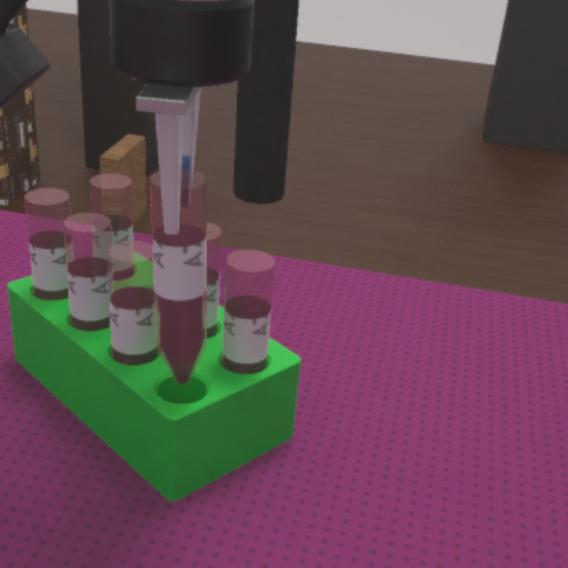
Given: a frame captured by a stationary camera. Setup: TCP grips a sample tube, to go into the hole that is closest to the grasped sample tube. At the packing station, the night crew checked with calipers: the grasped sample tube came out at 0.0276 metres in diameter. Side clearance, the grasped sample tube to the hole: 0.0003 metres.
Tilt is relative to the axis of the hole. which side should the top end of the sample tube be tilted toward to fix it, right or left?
right
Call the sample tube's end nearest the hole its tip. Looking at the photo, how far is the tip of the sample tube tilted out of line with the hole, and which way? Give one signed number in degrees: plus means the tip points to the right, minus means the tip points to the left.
1.7°
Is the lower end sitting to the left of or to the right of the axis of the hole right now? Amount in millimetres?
0 mm
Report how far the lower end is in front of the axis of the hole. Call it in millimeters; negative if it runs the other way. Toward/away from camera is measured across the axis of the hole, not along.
0
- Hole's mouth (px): (182, 386)
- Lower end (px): (182, 381)
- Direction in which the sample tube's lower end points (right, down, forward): [-0.04, 0.86, 0.51]
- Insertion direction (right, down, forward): [-0.07, 0.85, 0.52]
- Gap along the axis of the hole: 4 mm
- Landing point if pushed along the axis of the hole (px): (182, 386)
